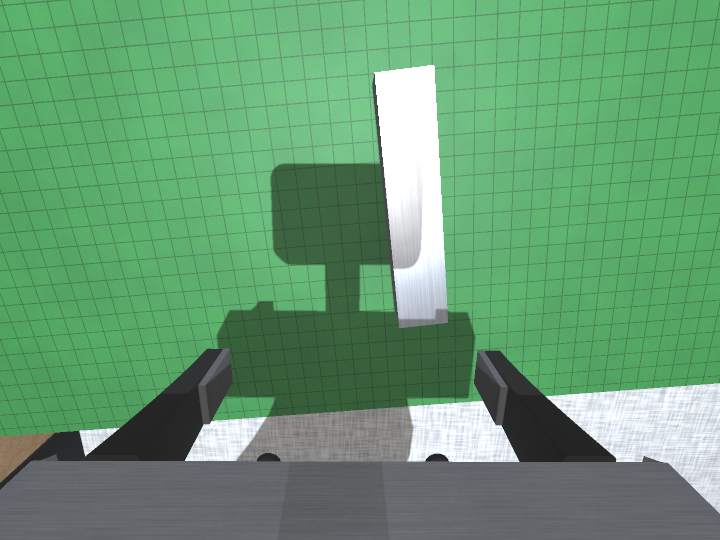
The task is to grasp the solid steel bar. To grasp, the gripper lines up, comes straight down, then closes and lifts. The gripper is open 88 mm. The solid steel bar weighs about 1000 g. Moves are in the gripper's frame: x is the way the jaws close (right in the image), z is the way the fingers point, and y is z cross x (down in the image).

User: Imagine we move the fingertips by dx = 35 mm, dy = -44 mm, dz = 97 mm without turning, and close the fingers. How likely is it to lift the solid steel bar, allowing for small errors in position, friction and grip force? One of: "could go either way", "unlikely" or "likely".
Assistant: could go either way

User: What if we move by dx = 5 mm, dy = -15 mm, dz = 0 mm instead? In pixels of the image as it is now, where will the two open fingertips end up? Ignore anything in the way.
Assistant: [241, 325] and [493, 327]

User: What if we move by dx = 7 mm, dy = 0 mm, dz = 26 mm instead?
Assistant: [268, 332] and [473, 333]

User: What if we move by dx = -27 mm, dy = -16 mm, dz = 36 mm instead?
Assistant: [194, 287] and [394, 289]

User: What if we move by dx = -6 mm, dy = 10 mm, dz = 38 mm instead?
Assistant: [246, 340] and [434, 341]
